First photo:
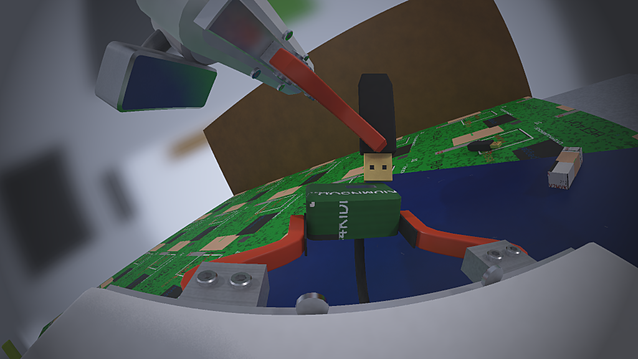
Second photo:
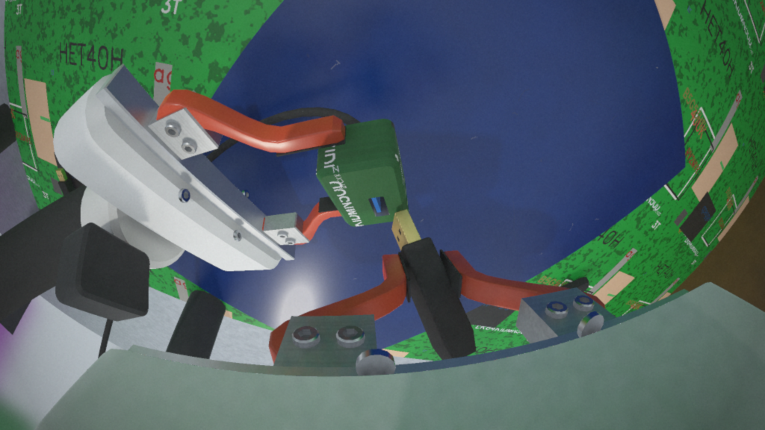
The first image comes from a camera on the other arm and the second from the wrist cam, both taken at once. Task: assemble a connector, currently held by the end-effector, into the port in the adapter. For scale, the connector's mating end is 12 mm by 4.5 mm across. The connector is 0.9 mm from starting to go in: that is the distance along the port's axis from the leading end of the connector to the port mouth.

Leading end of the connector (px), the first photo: (377, 181)
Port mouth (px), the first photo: (361, 186)
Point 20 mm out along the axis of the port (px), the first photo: (361, 136)
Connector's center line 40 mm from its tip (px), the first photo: (375, 94)
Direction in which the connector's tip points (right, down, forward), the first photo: [-0.02, 1.00, -0.09]
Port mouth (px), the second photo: (379, 207)
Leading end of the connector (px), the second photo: (398, 219)
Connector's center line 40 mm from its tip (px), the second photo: (447, 330)
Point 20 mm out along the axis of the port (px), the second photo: (383, 267)
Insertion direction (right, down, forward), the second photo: [-0.07, -0.88, 0.47]
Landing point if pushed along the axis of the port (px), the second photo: (398, 217)
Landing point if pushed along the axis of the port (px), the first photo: (377, 183)
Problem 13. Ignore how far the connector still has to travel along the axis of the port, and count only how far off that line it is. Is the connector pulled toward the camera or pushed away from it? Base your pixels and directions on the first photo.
pushed
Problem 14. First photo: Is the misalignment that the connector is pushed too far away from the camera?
Yes
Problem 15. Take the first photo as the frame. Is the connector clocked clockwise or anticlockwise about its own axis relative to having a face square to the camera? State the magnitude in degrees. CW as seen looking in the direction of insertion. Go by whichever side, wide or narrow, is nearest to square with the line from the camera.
Anticlockwise, 4°
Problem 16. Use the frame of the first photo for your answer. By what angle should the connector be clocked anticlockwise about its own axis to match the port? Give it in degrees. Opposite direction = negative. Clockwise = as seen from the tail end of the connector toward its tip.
13
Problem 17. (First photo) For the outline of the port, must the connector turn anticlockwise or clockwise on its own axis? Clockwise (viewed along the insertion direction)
Anticlockwise
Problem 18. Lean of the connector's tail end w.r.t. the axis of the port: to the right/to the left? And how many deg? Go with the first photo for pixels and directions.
Left, 2°
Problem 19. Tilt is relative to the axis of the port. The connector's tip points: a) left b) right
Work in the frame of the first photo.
b
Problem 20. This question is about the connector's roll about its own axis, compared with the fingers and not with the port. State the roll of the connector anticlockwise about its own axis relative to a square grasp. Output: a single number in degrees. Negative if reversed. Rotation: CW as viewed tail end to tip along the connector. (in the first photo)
-1
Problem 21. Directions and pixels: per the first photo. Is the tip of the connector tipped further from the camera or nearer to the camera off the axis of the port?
Nearer
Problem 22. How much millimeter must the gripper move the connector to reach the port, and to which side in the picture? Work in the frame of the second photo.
6 mm to the left
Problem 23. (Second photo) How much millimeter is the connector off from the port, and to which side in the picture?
6 mm to the right
